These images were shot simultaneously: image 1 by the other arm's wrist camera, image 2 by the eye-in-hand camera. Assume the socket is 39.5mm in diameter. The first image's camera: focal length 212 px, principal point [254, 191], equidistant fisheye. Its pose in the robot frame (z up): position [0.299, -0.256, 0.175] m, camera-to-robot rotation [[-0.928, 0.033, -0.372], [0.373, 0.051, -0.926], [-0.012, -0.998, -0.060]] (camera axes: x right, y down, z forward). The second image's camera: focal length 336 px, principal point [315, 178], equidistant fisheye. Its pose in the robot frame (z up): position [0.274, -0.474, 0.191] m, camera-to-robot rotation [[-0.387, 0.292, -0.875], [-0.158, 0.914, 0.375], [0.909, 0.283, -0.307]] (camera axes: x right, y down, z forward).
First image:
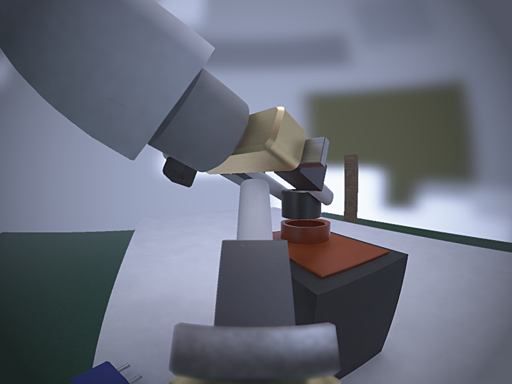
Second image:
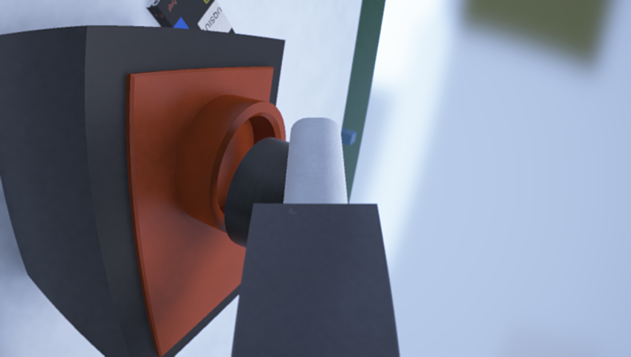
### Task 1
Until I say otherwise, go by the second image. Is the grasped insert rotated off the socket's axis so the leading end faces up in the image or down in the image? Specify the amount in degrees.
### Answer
0°
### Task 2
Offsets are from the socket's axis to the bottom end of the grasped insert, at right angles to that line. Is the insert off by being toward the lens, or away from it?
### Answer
Toward the lens, 6 mm.
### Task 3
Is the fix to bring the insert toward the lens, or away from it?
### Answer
Away from the lens, 6 mm.
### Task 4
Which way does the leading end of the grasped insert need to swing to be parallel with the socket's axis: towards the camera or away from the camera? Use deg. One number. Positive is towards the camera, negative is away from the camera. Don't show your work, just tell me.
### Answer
0
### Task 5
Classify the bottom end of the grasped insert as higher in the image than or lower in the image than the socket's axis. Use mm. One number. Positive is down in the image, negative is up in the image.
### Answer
7
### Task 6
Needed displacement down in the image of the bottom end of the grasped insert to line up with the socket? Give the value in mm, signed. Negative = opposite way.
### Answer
-7
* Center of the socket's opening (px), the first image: [305, 222]
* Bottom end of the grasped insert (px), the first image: [301, 215]
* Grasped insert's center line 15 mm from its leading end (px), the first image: [301, 200]
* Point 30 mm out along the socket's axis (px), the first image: [306, 192]
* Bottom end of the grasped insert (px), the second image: [258, 192]
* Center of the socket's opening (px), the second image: [253, 169]
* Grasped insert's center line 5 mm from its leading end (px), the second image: [271, 196]
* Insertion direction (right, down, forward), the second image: [-0.91, -0.28, 0.31]
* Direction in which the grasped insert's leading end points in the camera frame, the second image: [-0.90, -0.29, 0.31]
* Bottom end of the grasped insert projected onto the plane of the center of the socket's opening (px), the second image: [239, 185]
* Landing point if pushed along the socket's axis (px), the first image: [301, 223]
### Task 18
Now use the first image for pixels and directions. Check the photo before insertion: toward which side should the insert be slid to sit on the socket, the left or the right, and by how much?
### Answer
The right, 4 mm
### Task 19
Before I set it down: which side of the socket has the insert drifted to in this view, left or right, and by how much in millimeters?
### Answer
Left, 4 millimeters
